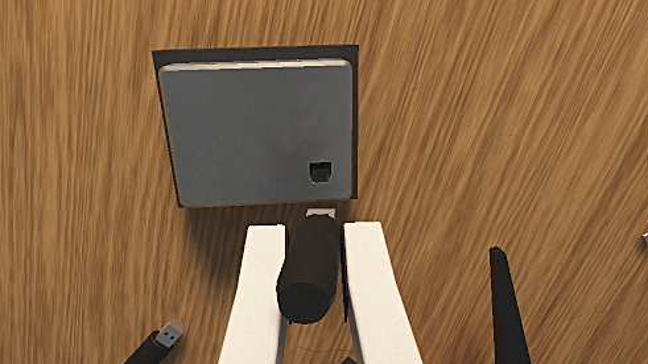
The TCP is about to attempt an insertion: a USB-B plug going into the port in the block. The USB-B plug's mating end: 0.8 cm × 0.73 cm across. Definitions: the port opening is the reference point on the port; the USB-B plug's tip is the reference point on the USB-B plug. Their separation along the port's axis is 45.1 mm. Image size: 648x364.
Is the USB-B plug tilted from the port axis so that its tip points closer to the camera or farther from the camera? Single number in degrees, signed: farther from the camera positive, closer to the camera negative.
2
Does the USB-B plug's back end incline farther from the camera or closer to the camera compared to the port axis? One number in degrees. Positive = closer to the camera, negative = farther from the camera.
2
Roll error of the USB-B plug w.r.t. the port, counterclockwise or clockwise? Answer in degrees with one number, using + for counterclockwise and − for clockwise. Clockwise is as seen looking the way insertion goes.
0
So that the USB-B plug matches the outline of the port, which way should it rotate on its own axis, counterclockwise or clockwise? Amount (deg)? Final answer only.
0°
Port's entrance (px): (320, 172)
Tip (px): (321, 220)
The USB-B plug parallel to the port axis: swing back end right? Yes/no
Yes
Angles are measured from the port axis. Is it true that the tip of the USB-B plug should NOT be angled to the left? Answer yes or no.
no
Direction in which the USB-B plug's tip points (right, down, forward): [0.07, -0.46, 0.88]
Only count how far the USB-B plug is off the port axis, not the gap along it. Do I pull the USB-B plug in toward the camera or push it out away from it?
Pull it in toward the camera, 2.4 mm.
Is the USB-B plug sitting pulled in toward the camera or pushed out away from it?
Pushed out away from the camera, 2.4 mm.
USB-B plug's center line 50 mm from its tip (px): (304, 298)
